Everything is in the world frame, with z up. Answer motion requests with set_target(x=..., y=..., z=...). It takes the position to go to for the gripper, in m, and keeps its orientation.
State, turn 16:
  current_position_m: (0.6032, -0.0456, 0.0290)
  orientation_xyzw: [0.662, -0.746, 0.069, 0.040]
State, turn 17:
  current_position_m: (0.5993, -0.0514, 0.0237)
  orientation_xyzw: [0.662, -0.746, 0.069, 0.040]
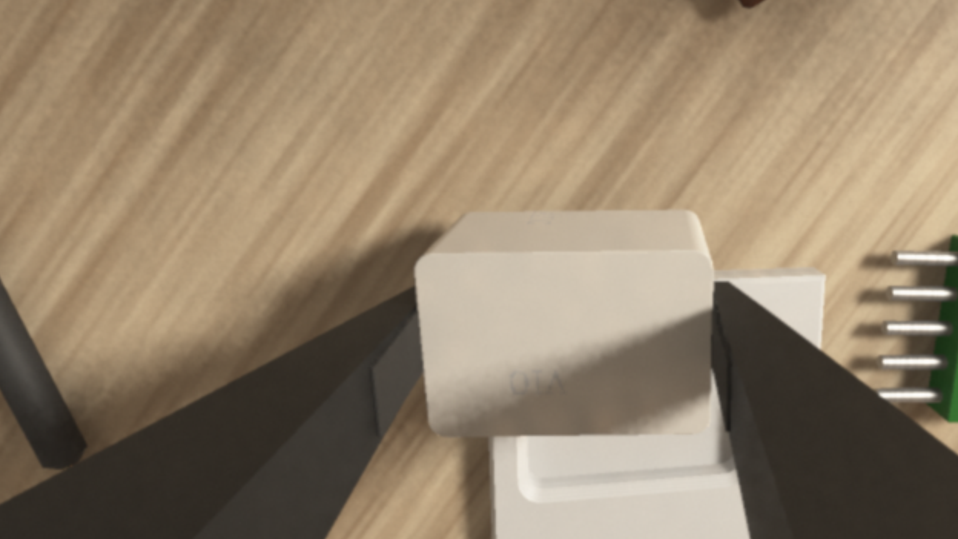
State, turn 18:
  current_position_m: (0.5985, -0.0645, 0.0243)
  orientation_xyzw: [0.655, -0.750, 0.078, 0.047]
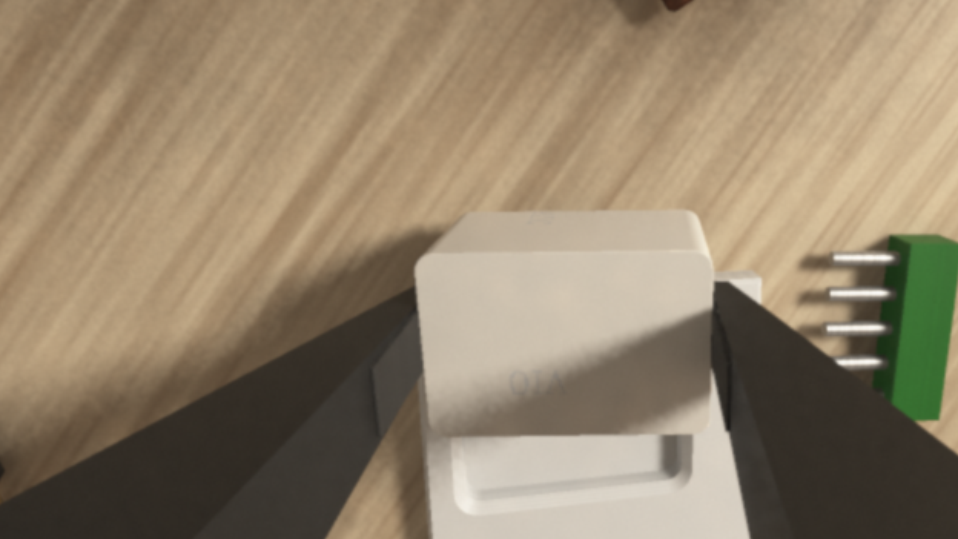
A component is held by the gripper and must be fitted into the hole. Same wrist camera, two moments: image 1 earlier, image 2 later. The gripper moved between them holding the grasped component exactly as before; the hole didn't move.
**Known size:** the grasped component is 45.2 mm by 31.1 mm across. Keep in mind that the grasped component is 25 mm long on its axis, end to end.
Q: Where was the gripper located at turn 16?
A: (0.6032, -0.0456, 0.0290)

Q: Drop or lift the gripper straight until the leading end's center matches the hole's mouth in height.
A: set_target(x=0.5985, y=-0.0645, z=0.0186)

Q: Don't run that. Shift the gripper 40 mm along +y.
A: set_target(x=0.5985, y=-0.0245, z=0.0243)

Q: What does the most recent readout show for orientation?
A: [0.655, -0.750, 0.078, 0.047]
